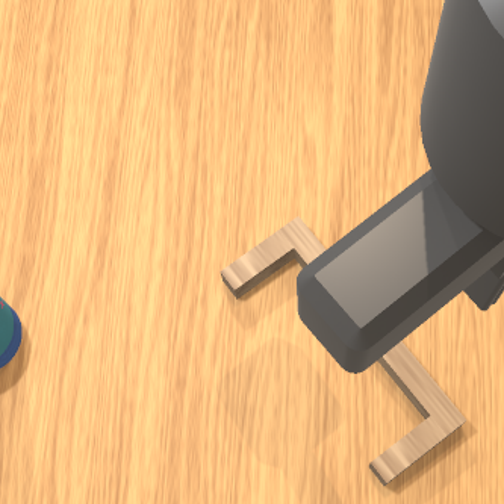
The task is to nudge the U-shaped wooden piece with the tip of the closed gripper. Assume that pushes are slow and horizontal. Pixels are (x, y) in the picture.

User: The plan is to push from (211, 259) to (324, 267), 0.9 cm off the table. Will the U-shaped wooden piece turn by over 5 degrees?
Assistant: Yes
